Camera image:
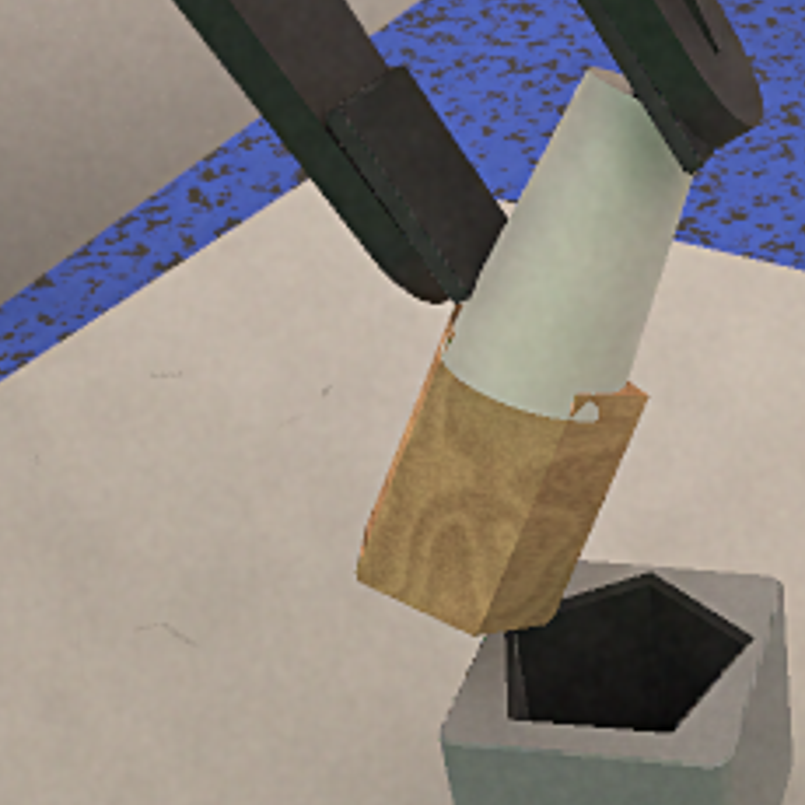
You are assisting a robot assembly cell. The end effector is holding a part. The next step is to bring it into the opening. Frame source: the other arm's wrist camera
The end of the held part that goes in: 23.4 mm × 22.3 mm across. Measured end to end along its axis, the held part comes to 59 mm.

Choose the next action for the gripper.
Swing the part's top 30 degrees to the left and 15 degrees toward the viewer, pivoting on its tip. Twist it 4 degrees anticlockwise, as seen from its top. Shift the part 17.8 mm to the right and 5.8 mm toward the viewer. Then guide it straight in.
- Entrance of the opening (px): (618, 653)
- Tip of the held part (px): (444, 589)
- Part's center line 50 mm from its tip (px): (615, 178)
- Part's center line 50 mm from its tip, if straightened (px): (364, 179)
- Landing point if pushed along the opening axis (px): (456, 646)
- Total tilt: 33 degrees
